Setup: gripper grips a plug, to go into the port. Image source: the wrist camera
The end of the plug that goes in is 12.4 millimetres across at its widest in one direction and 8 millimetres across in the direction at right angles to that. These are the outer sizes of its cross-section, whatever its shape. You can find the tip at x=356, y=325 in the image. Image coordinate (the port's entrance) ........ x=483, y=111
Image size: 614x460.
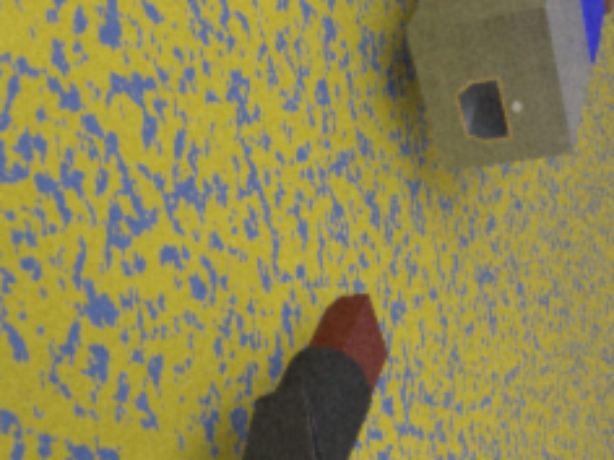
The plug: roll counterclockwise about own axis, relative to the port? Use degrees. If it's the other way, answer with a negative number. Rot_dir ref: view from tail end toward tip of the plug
0

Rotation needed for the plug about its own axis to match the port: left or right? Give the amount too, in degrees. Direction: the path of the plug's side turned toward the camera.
0°

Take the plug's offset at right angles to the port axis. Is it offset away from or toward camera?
Toward

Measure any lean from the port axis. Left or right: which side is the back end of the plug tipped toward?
Left
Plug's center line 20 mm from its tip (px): x=322, y=401
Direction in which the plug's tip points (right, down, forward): [0.27, -0.68, 0.68]
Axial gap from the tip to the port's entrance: 77.7 mm
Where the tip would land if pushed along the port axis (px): x=440, y=91
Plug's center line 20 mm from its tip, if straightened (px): x=328, y=405
